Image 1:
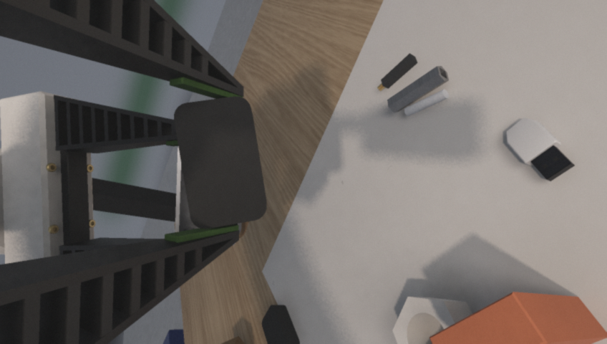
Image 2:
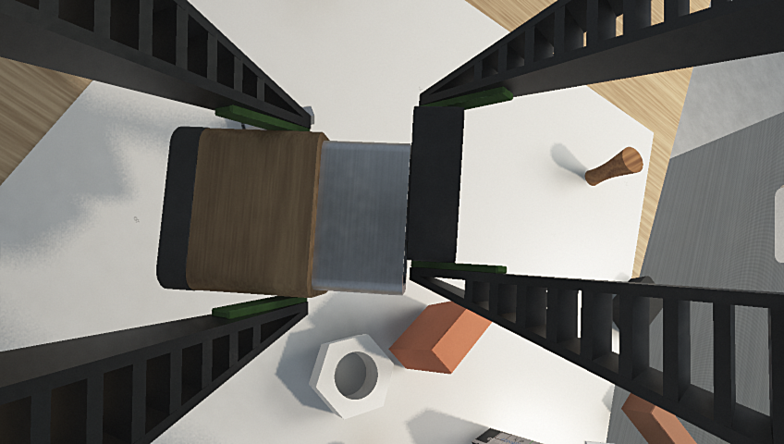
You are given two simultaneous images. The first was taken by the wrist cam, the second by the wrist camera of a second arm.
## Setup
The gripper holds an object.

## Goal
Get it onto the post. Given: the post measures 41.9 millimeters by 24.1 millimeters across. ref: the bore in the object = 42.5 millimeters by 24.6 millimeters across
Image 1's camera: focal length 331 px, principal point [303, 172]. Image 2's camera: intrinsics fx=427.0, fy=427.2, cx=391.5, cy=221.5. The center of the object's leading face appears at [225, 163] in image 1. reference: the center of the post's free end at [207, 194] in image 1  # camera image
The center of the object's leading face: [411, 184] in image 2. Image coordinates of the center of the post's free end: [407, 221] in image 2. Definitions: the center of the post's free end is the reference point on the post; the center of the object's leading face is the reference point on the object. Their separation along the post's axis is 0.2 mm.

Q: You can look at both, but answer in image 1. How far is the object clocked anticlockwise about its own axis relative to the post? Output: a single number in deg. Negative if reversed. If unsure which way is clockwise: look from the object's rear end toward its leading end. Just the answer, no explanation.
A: 11
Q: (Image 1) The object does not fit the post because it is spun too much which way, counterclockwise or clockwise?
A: counterclockwise
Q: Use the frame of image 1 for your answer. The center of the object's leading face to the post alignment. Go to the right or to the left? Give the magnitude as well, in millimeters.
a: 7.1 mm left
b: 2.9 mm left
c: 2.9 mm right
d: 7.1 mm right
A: a
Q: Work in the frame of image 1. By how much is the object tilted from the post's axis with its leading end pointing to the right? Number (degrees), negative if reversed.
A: 0
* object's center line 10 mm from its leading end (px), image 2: [444, 185]
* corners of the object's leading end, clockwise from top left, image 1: [181, 111], [250, 102], [268, 213], [200, 224]
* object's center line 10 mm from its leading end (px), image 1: [222, 162]
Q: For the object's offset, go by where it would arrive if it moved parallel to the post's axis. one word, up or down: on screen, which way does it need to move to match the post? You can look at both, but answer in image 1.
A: down
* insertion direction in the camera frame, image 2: [-1.00, -0.05, 0.08]
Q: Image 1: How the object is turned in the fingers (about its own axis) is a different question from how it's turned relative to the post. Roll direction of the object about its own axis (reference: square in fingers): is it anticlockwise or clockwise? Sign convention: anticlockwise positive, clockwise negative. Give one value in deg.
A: 11
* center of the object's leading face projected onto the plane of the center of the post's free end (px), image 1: [225, 163]
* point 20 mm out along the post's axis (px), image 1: [197, 198]
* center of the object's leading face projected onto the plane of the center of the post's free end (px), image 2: [411, 184]
